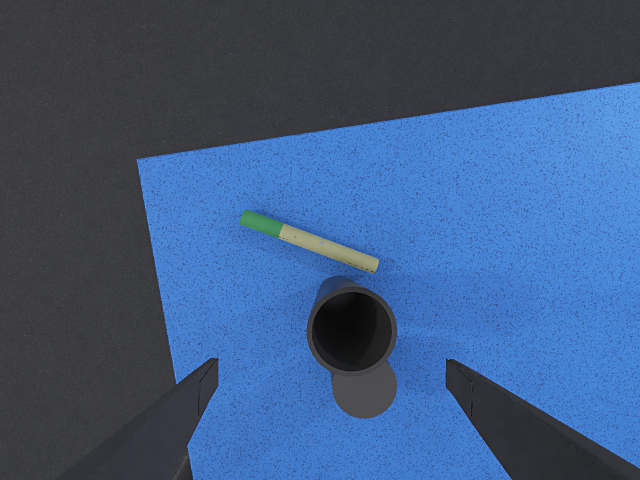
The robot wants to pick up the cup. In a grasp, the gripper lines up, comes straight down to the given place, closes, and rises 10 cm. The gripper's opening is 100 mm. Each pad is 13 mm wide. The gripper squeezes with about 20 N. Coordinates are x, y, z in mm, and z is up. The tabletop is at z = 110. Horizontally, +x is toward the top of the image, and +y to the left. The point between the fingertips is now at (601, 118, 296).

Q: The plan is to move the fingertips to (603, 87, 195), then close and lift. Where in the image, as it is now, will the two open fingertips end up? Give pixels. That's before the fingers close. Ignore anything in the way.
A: (299, 309) and (430, 310)

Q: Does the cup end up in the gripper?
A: Yes

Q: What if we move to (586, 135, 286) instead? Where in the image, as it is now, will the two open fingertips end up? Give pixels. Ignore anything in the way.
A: (187, 393) and (399, 394)

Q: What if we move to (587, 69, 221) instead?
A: (323, 341) and (470, 342)
